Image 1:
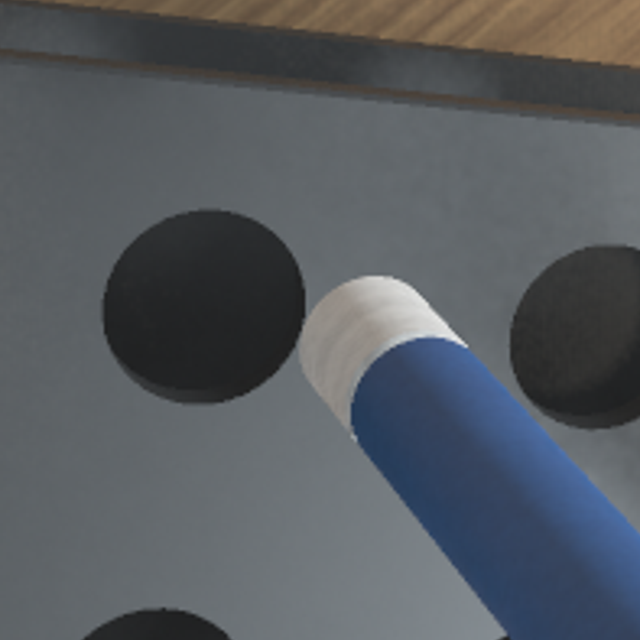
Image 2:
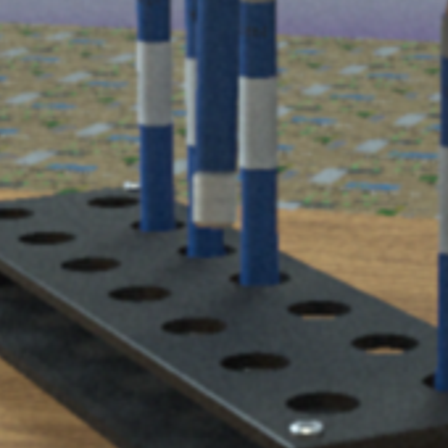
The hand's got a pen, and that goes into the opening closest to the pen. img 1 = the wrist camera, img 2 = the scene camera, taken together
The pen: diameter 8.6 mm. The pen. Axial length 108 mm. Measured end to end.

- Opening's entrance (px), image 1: (205, 308)
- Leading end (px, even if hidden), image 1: (361, 334)
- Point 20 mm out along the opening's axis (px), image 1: (253, 391)
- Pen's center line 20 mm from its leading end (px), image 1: (475, 468)
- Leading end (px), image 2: (214, 226)
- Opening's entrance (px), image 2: (255, 362)
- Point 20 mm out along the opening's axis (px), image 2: (254, 266)
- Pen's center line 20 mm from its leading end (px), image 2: (216, 125)
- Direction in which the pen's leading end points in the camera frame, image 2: [-0.03, 1.00, 0.08]
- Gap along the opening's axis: 27.9 mm
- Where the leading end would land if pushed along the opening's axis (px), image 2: (216, 361)
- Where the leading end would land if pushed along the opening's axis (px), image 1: (280, 226)
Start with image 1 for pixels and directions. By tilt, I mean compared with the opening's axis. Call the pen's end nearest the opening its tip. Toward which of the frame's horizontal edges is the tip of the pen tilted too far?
Toward the top edge
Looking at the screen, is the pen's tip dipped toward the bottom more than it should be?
No
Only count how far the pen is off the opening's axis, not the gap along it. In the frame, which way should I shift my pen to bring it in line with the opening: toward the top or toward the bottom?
bottom
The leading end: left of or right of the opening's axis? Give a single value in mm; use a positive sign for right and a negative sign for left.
5.6
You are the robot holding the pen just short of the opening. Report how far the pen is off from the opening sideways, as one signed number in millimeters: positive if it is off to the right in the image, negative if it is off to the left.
+5.6 mm
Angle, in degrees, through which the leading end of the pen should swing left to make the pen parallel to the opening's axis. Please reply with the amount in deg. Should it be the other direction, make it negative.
-6.6
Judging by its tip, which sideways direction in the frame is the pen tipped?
Left
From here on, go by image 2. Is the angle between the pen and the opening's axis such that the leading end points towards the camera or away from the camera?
Towards
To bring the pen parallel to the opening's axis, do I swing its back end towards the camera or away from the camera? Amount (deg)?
9.4° towards
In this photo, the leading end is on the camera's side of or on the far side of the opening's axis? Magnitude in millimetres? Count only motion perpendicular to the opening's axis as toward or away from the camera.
1.4 mm to the far side
